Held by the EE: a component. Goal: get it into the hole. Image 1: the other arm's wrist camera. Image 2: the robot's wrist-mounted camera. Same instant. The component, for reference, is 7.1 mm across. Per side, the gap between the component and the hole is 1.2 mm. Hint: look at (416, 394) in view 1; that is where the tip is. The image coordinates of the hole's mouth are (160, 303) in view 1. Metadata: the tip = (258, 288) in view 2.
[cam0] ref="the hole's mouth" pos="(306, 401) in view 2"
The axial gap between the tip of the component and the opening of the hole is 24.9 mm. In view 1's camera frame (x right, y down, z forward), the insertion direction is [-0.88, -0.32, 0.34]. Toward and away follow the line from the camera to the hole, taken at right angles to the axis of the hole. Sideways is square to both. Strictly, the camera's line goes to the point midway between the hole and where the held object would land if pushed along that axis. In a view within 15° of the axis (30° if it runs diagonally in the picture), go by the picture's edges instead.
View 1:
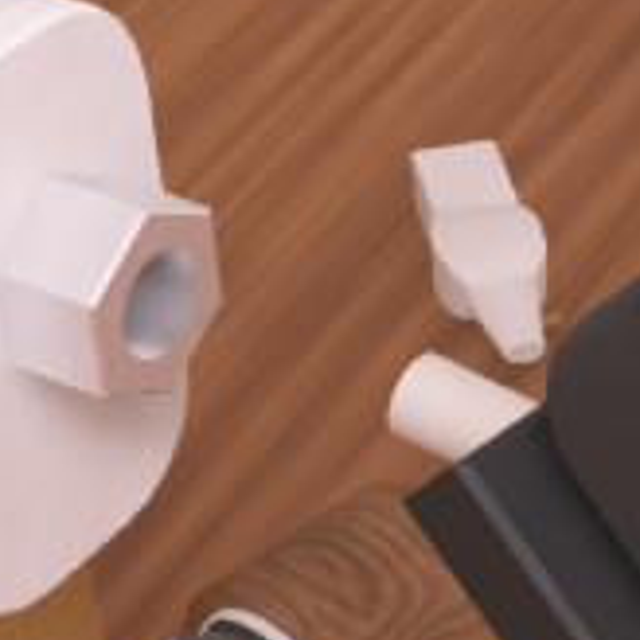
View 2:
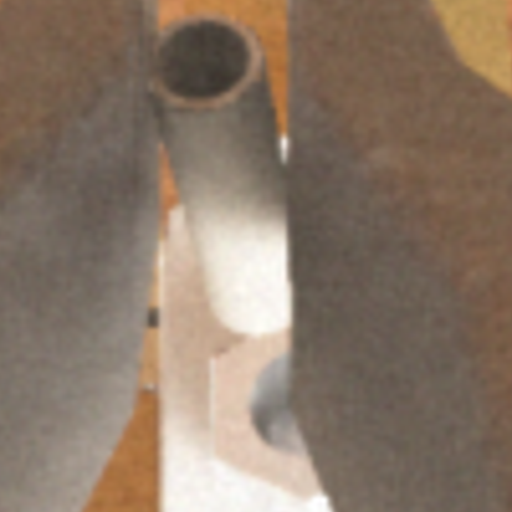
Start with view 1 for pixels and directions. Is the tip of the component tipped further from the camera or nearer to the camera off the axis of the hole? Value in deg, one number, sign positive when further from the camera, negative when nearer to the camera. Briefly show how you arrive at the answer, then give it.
Tip at (416, 394)
10 mm back along its center line: (520, 445)
If it were straight, that would be at (523, 433)
The difference has a component of 1.7 px further from the camera
At about 5.9 px/mm, that's 1.7 / 5.9 = 0.3 mm
Its rear end leans asin(0.3 / 10) = 2° that way, so its tip points nearer to the camera
Answer: -2
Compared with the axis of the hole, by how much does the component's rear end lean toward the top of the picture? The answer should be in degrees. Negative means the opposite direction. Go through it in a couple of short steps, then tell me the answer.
Tip at (416, 394)
10 mm back along its center line: (520, 445)
If it were straight, that would be at (523, 433)
The difference has a component of 12.4 px toward the bottom of the picture
At about 12.93 px/mm, that's 12.4 / 12.93 = 1.0 mm
Its rear end leans asin(1.0 / 10) = 6° that way, so its tip points toward the top of the picture
Answer: -6
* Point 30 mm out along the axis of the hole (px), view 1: (470, 416)
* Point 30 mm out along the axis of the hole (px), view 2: (246, 257)
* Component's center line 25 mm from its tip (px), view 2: (210, 91)
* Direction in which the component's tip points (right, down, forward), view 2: [0.10, 0.61, 0.78]
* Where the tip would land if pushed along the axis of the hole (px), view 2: (306, 404)
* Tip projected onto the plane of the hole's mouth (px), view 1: (160, 301)
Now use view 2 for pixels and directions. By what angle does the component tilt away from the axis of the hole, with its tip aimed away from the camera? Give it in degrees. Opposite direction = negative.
-4
